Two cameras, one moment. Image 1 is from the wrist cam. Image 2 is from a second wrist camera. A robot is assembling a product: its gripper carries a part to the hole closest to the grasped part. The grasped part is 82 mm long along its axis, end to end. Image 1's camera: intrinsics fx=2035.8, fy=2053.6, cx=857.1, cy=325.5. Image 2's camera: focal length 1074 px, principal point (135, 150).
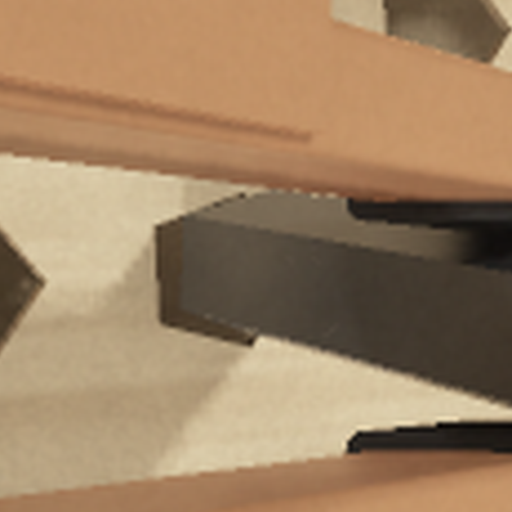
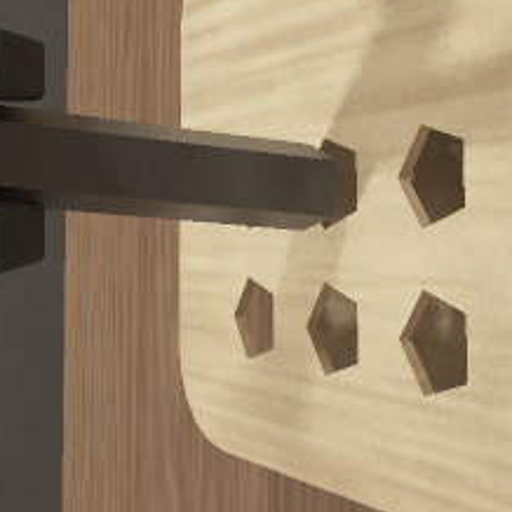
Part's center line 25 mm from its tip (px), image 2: (185, 174)
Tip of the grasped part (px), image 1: (244, 263)
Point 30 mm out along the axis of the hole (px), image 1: (340, 278)
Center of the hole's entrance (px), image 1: (223, 271)

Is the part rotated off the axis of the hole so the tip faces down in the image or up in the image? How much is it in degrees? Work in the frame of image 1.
4° up

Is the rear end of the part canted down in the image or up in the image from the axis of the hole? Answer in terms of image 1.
Down
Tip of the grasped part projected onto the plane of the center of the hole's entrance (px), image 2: (328, 188)

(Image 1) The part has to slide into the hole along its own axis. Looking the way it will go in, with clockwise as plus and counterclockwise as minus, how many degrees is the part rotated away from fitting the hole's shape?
+4°
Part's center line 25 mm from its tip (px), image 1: (343, 284)
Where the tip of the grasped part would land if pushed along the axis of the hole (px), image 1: (234, 262)
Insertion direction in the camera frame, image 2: [0.91, 0.04, 0.41]
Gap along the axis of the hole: 3.0 mm
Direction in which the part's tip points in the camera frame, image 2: [0.91, 0.10, 0.41]
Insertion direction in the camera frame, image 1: [-0.61, -0.04, 0.79]
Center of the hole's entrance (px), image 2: (332, 183)

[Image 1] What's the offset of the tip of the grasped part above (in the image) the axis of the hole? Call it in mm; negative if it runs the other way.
1.0
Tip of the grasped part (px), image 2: (314, 187)

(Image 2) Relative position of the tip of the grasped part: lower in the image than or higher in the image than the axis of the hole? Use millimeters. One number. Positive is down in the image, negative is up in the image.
0.9

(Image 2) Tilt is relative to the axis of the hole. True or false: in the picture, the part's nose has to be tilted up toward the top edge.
True

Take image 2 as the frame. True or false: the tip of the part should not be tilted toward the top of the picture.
False
